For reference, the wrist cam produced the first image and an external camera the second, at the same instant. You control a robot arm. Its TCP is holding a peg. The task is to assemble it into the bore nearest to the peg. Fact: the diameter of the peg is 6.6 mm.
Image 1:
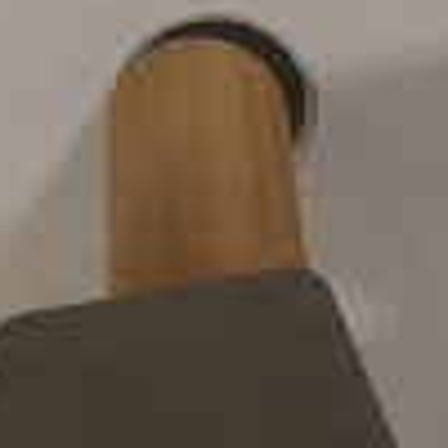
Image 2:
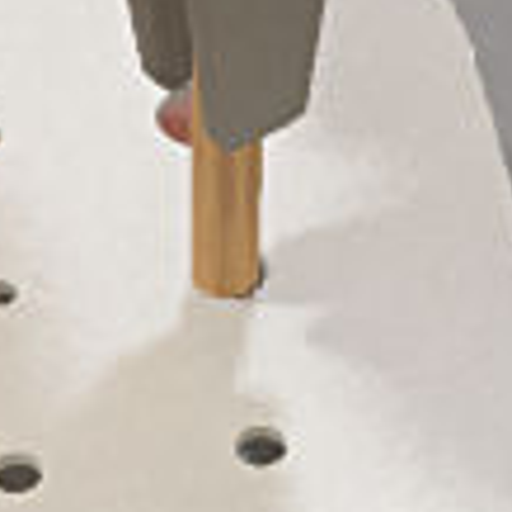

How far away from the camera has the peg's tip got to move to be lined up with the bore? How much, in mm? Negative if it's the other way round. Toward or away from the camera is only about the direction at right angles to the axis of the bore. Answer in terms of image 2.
0
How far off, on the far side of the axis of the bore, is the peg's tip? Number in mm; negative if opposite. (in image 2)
0
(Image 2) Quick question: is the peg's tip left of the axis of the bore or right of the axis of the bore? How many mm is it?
Left, 1 mm
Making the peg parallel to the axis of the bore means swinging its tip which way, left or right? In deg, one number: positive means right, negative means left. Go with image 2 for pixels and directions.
1
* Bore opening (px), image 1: [214, 111]
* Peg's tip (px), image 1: [196, 120]
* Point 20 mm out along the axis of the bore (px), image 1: [232, 381]
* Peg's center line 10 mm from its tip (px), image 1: [205, 252]
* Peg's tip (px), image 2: [224, 272]
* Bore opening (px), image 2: [230, 270]
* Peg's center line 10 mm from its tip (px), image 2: [226, 198]
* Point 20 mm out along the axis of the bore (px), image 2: [228, 114]
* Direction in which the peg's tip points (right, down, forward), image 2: [-0.03, 0.73, 0.68]
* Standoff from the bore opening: 0 mm
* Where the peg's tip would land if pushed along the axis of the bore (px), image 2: [224, 274]
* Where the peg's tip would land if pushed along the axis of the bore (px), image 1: [196, 117]
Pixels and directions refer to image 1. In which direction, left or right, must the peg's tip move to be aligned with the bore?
Right
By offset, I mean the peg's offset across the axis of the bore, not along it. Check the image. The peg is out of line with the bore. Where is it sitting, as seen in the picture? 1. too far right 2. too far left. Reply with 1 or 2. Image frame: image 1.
2
